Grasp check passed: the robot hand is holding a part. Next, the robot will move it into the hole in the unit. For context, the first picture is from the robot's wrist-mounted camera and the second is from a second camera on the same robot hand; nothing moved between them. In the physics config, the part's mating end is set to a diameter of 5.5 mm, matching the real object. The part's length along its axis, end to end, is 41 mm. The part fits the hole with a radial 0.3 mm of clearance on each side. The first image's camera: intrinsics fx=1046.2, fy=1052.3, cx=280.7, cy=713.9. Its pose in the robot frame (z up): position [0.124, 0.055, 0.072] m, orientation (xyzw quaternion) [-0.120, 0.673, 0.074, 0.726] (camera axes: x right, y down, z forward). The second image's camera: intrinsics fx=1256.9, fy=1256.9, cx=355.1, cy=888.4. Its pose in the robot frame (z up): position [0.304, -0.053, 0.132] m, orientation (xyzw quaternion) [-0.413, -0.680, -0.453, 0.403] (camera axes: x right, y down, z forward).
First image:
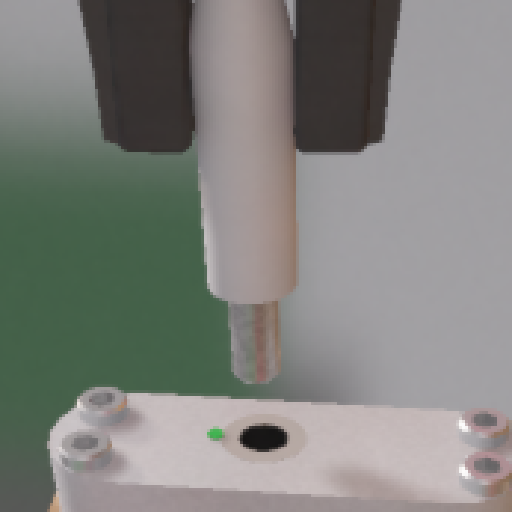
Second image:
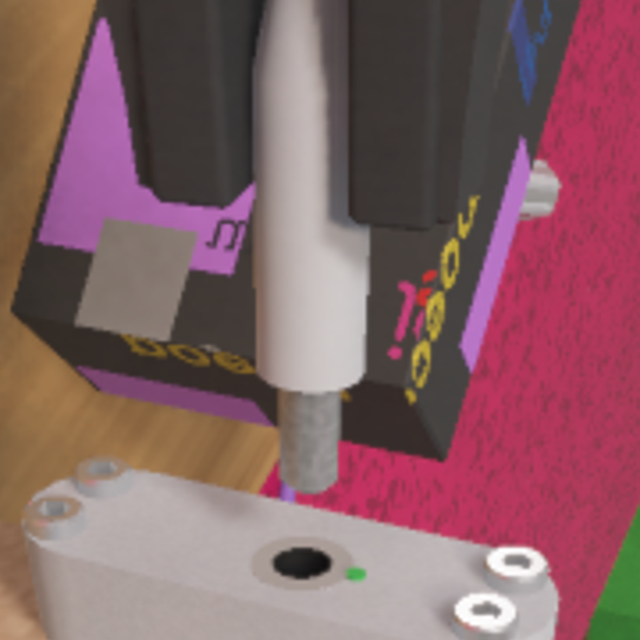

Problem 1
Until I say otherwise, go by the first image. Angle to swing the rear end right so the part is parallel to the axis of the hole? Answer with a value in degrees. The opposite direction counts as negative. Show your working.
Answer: Tip at [257, 375]
30 mm back along its center line: [243, 83]
If it were straight, that would be at [251, 82]
The difference has a component of 8.6 px left
At about 10.72 px/mm, that's 8.6 / 10.72 = 0.8 mm
Its rear end leans asin(0.8 / 30) = 2° that way, so its tip points right
Answer: 2

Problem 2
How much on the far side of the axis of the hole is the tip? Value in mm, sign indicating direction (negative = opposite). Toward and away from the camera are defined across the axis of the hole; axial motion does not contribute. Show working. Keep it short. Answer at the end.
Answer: The first image: tip at [257, 375], hole at [263, 437]
The second image: tip at [308, 484], hole at [302, 563]
Let g be the gap along the axis, d the offset away from the first image's camera, and s the offset to the right in the first image
s ≈ -0.7 mm
In the first image it looks 6.9 mm out along the axis: 0.83 g + 0.55 d = 6.9
In the second image it looks 7.3 mm out along the axis: 0.86 g - 0.48 d + 0.16 s = 7.3
Solving: g = 8.5 mm, d = -0.3 mm
Answer: -0.3
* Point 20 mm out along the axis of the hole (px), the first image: [261, 275]
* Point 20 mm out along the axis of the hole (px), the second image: [298, 363]
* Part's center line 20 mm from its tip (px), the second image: [311, 262]
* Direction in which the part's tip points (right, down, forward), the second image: [-0.04, 0.70, 0.71]
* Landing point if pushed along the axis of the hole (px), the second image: [309, 562]
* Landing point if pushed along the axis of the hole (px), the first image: [258, 439]
